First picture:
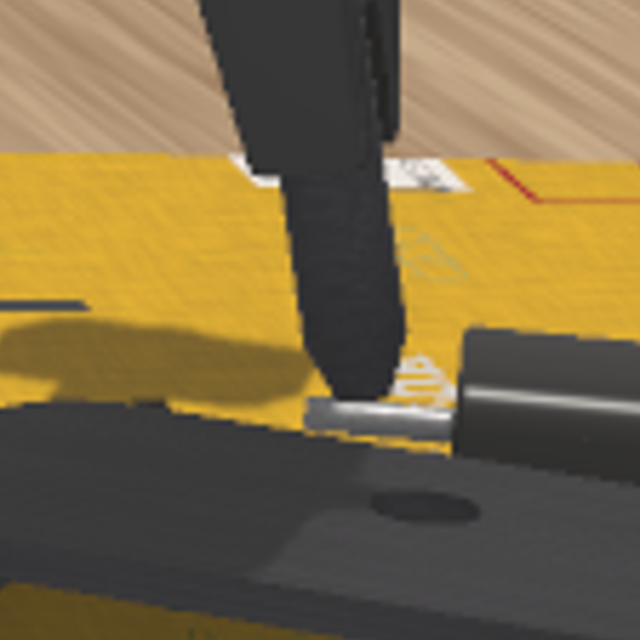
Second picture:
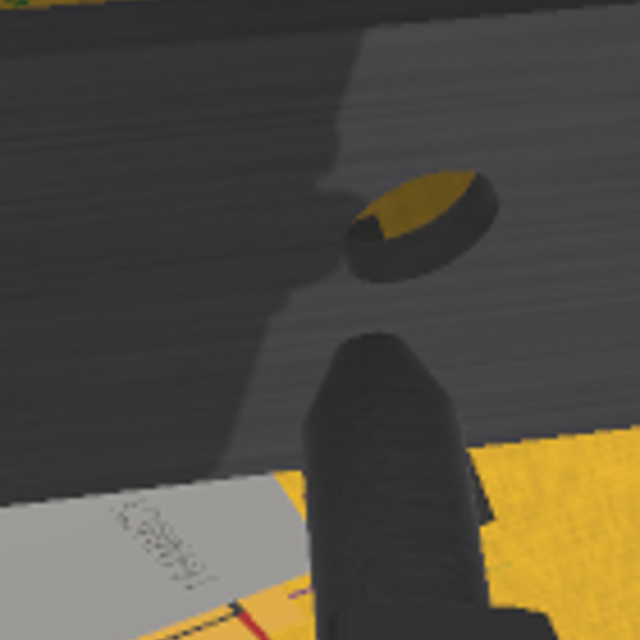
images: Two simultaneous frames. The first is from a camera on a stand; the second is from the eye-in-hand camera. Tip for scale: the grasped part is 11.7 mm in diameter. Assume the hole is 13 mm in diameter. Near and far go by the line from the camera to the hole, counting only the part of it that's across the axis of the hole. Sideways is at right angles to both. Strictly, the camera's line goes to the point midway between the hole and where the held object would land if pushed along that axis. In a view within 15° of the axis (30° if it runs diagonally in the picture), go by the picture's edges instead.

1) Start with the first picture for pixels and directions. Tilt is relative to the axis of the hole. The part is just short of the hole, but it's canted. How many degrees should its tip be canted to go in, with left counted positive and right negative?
+13.1°
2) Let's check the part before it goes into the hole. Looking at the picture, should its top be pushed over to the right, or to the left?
Right
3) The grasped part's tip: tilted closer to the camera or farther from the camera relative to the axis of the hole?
closer
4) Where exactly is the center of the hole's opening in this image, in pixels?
[424, 507]
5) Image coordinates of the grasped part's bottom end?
[364, 398]
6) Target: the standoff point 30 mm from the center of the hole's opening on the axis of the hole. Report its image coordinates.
[449, 247]
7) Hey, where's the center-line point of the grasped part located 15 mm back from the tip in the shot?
[345, 267]
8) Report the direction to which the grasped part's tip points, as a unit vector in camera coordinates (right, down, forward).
[0.15, 0.96, 0.26]
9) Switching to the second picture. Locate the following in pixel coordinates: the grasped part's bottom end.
[371, 358]
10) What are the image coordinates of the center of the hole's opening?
[419, 229]
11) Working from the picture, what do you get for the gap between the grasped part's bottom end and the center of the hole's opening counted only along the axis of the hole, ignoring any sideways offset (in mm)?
12
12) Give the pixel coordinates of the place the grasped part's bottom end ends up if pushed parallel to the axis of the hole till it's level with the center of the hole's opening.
[325, 246]
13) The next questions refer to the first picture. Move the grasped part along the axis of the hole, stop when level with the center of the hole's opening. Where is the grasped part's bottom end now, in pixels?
[354, 498]
